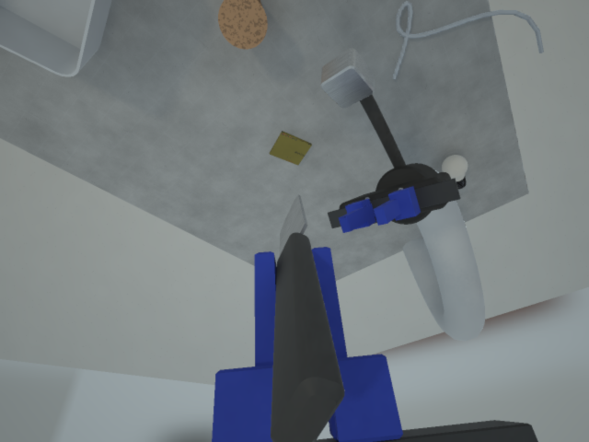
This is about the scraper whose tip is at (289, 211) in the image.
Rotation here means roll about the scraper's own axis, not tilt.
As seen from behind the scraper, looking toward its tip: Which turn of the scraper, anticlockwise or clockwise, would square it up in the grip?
anticlockwise
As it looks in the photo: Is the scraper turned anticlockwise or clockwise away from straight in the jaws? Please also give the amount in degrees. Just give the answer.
29 deg clockwise
